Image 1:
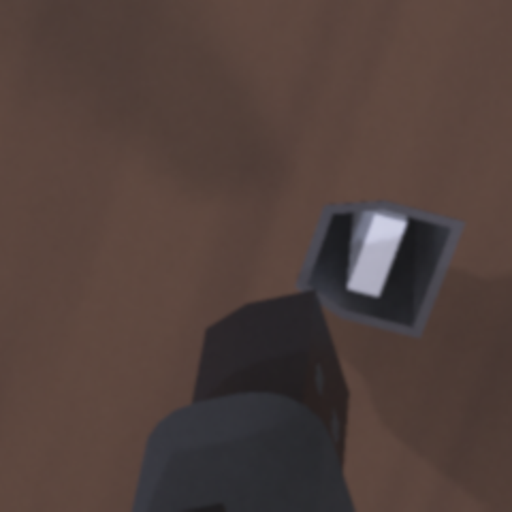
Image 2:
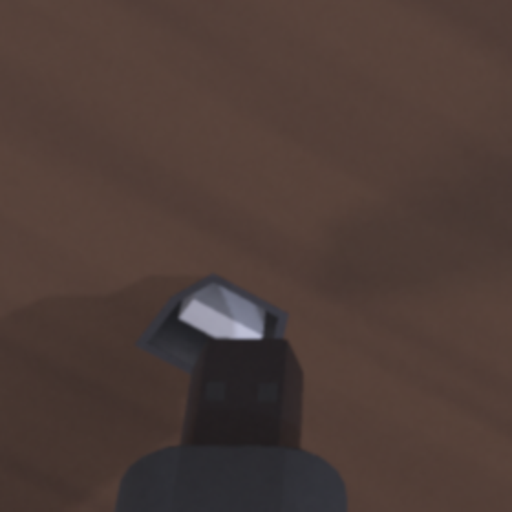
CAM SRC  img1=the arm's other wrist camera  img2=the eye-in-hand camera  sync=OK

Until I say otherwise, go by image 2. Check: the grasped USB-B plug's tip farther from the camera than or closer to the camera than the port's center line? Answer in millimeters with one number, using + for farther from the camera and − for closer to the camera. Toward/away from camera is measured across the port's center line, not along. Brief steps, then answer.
Image 2: tip at (247, 376), port at (219, 333)
Image 1: tip at (276, 350), port at (376, 263)
Let g be the gap along the axis, d the offset away from image 2's camera, and s the offset to the right in image 2
s ≈ 2.6 mm
In image 2 it looks 2.7 mm out along the axis: 0.64 g + 0.77 d - 0.01 s = 2.7
In image 1 it looks -5.9 mm across the axis (right is positive): 0.98 d - 0.18 s = -5.9
Solving: g = 10.9 mm, d = -5.5 mm
Final answer: -5.5
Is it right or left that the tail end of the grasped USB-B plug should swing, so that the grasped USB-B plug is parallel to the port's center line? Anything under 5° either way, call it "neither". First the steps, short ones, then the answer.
Tip at (247, 376)
10 mm back along its center line: (236, 481)
If it were straight, that would be at (233, 480)
The difference has a component of 2.8 px right
At about 15.13 px/mm, that's 2.8 / 15.13 = 0.2 mm
Its tail end leans asin(0.2 / 10) = 1° that way, so its tip points left
Final answer: neither
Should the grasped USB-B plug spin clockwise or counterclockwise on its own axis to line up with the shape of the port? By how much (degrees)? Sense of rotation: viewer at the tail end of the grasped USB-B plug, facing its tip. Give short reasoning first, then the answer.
Across its tip, its midline runs from (191, 375) to (303, 377)
Matched to the port, that would run from (200, 352) to (294, 400)
So it's rolled about 32° counterclockwise
Final answer: 32° clockwise
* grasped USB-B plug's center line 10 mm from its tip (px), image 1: (259, 468)
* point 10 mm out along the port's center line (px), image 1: (370, 365)
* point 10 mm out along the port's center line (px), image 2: (204, 424)
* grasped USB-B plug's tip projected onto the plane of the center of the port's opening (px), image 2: (261, 281)
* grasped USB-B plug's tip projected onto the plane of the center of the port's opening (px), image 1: (290, 240)
